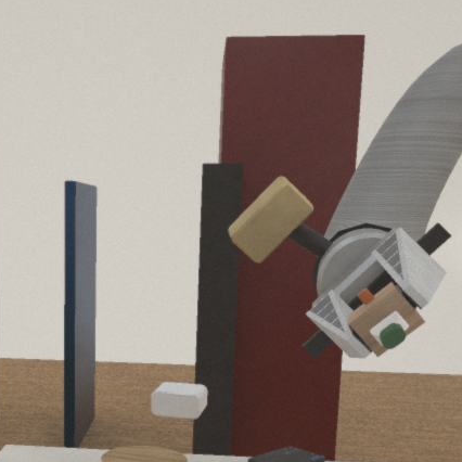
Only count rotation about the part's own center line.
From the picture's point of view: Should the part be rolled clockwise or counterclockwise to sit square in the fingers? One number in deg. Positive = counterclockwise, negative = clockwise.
5
